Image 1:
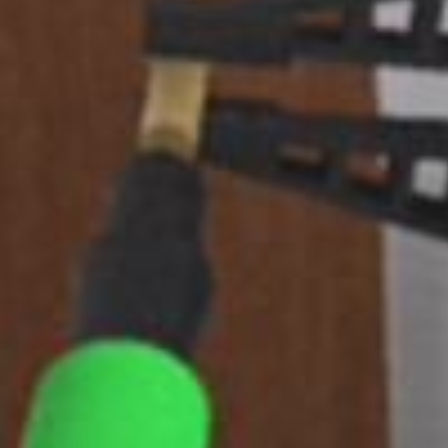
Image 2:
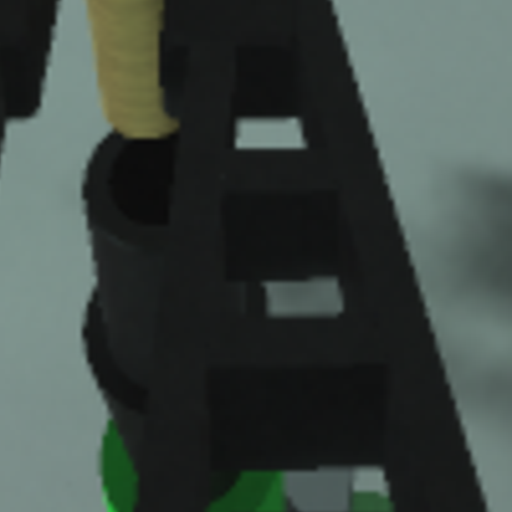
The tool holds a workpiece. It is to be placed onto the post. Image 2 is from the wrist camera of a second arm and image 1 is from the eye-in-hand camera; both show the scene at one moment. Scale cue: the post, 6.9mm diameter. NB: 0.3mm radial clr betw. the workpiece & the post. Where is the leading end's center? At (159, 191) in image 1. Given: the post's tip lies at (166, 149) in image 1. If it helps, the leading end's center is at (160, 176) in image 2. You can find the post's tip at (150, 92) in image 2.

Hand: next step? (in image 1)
It's lined up and straight, so push it straight on.
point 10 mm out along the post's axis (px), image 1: (159, 186)
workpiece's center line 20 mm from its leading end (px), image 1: (144, 275)
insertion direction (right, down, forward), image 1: [-0.04, -0.51, 0.86]
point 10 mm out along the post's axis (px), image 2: (159, 168)
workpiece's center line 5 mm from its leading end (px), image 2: (164, 211)
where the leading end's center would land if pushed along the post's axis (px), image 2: (150, 92)
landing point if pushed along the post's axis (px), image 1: (166, 149)
